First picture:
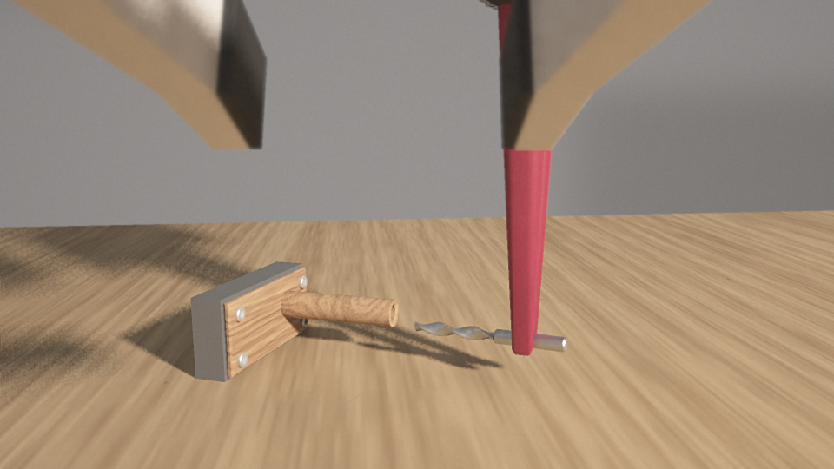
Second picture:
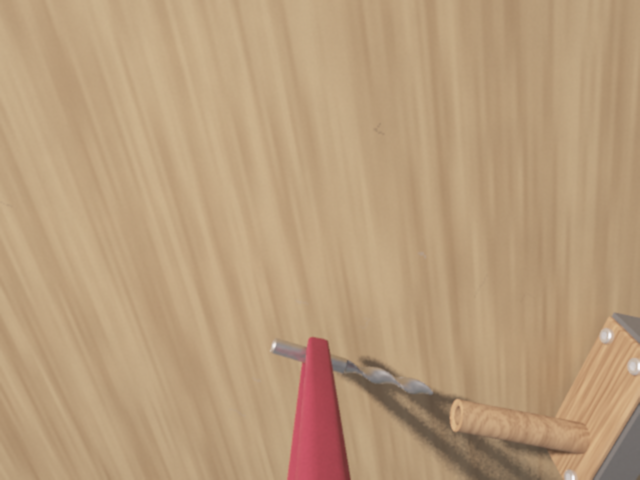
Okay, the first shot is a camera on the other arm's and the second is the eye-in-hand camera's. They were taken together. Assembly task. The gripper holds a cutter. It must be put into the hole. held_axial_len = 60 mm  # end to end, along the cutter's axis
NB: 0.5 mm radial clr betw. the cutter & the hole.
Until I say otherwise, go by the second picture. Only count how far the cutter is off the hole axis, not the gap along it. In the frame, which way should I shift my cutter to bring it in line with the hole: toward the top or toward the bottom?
bottom
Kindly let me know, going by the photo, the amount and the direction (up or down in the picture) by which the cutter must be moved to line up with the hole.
Down, 6.6 mm
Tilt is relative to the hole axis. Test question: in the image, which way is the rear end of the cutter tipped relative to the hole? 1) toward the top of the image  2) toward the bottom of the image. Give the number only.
1
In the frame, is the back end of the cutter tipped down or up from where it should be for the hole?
up
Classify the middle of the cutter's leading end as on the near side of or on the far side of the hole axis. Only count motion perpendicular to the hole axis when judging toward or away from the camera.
near side
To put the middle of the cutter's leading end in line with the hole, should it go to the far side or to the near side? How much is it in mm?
1.9 mm to the far side
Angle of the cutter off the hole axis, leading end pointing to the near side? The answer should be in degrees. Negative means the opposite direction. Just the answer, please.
-5
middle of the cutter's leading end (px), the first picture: (416, 326)
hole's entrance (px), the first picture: (393, 313)
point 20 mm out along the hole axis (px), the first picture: (441, 317)
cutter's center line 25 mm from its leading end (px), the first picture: (475, 333)
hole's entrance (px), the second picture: (456, 415)
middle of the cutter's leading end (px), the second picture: (429, 391)
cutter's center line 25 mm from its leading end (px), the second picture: (365, 372)
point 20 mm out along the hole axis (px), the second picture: (403, 405)
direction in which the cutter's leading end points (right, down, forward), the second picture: [0.94, 0.31, 0.15]
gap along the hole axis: 11.6 mm
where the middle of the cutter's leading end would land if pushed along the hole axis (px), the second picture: (460, 396)
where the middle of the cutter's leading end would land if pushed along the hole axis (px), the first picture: (388, 323)
